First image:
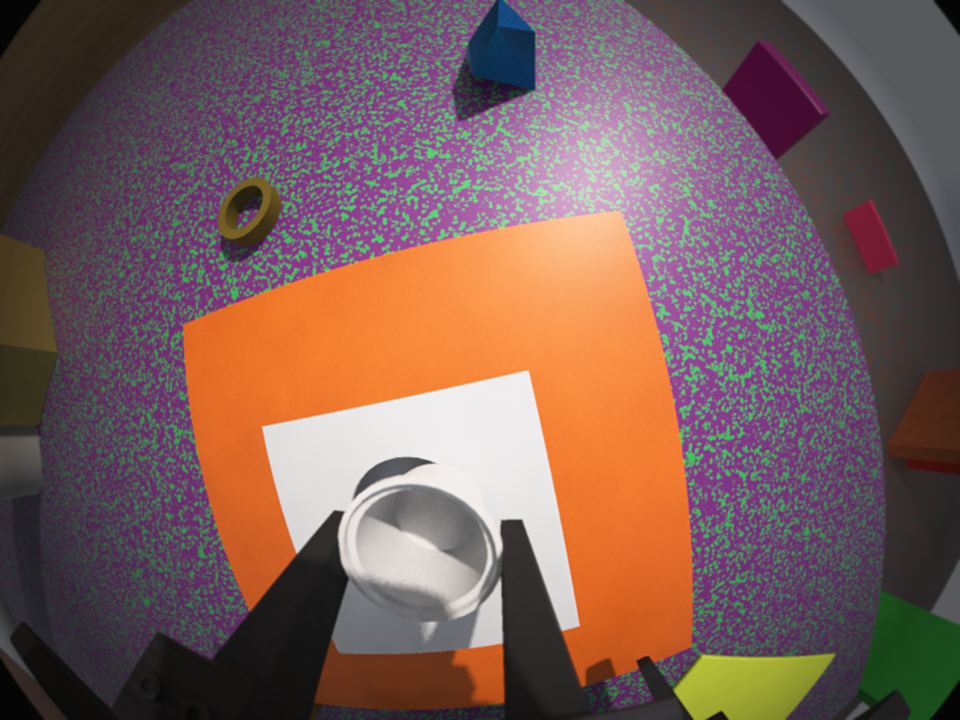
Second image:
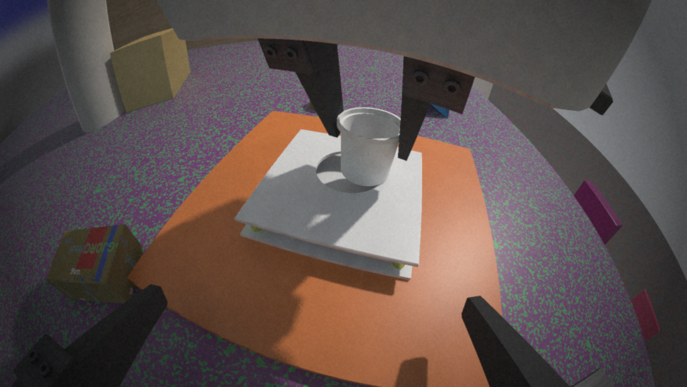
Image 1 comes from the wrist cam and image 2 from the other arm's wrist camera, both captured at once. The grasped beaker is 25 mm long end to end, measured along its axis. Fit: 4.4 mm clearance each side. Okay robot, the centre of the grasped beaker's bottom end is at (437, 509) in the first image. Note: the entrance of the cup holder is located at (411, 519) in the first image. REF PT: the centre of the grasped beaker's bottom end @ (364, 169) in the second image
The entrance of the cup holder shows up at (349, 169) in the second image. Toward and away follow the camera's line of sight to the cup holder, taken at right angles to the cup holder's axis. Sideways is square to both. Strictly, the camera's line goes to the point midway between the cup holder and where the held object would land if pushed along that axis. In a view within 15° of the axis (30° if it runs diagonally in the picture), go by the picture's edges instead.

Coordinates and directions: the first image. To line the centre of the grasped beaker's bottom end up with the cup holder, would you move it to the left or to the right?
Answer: left

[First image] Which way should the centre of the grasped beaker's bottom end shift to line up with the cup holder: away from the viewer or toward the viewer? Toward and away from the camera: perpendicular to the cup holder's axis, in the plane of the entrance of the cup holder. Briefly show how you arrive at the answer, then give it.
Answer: The first image: leading end at (437, 509), cup holder at (411, 519)
The second image: leading end at (364, 169), cup holder at (349, 169)
Let g be the gap along the axis, d the offset away from the first image's camera, and s the offset to the right in the first image
s ≈ 4.4 mm
In the first image it looks -5.0 mm out along the axis: 0.41 g + 0.91 d - 0.06 s = -5.0
In the second image it looks 0.7 mm out along the axis: 0.79 g - 0.41 d - 0.46 s = 0.7
Solving: g = 0.6 mm, d = -5.5 mm
=> away
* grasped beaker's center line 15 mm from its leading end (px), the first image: (427, 534)
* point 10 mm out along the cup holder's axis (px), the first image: (402, 534)
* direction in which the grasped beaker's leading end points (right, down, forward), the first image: [0.00, 0.09, 1.00]
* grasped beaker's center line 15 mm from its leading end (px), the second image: (369, 142)
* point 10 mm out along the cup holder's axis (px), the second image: (351, 152)
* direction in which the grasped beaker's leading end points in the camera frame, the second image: [-0.07, 0.72, 0.69]
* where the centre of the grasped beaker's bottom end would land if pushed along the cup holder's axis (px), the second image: (364, 170)
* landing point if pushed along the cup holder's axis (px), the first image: (437, 509)
